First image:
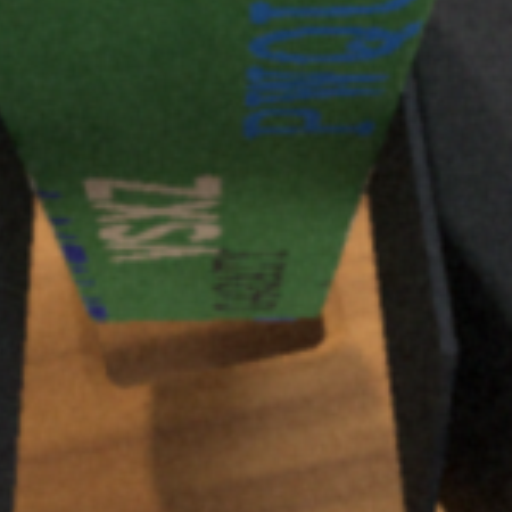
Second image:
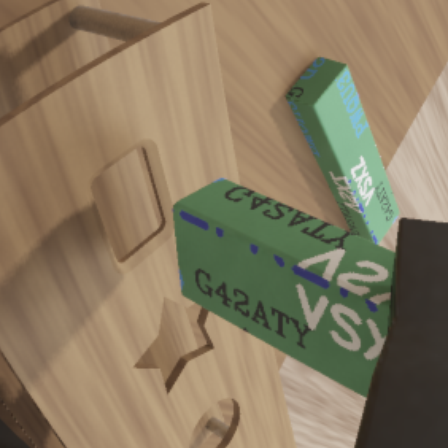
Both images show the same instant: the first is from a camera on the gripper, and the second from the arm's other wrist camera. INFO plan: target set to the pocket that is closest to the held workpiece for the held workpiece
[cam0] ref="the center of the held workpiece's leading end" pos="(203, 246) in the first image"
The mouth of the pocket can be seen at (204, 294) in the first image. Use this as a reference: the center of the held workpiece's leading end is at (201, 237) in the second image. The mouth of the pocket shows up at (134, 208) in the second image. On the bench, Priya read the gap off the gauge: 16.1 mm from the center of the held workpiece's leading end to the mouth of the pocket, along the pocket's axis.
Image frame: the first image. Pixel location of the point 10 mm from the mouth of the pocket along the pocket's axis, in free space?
(204, 273)

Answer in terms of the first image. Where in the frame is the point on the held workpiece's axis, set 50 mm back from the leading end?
(196, 49)

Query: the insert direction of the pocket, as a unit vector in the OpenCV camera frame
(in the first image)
[0.03, 0.30, 0.95]

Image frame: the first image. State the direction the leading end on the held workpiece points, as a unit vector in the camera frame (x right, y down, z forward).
[0.03, 0.31, 0.95]

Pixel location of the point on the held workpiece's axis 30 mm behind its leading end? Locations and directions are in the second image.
(350, 311)

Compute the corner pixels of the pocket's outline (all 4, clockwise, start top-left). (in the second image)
(92, 184), (148, 144), (171, 228), (123, 268)

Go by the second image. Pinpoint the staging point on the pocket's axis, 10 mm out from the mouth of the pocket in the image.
(171, 227)

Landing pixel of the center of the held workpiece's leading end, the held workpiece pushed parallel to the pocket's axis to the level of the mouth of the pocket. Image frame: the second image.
(139, 205)

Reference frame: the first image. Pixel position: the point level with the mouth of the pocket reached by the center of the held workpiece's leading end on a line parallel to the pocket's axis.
(204, 282)

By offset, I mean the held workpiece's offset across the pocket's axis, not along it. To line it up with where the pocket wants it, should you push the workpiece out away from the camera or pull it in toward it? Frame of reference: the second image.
Pull in

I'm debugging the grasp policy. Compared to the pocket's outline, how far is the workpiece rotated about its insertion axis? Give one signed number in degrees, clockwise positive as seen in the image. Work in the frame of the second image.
11°

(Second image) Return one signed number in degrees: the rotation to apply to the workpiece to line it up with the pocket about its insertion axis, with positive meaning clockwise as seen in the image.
-11

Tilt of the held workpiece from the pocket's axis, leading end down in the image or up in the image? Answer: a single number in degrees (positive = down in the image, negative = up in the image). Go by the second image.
0

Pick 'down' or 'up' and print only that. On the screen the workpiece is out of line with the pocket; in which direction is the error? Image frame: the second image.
up

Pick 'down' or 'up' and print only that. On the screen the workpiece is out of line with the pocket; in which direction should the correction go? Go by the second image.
down

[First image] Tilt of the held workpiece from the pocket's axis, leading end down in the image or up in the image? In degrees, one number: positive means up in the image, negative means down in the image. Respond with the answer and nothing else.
0
